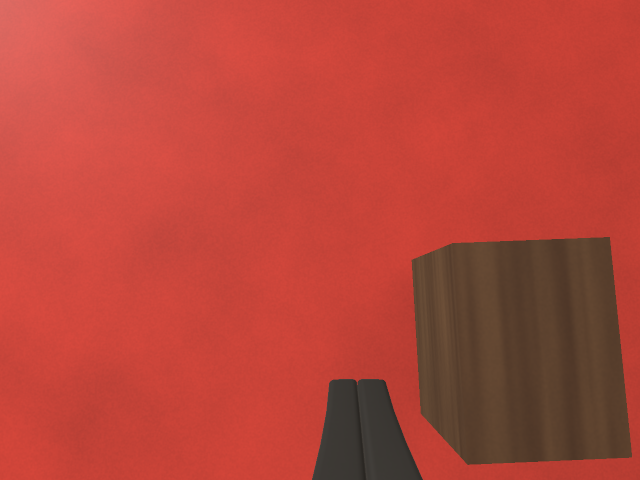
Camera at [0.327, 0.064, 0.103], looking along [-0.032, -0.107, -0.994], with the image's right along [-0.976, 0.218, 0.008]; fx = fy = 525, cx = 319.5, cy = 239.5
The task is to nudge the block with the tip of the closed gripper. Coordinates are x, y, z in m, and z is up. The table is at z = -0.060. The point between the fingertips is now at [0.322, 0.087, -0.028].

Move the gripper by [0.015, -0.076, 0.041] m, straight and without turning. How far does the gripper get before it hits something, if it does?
All the way

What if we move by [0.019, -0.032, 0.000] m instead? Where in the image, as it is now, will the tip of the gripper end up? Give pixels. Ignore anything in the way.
[254, 276]

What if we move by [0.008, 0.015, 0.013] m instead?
[343, 477]

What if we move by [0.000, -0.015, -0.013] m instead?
[340, 326]

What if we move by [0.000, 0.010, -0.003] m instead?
[365, 427]
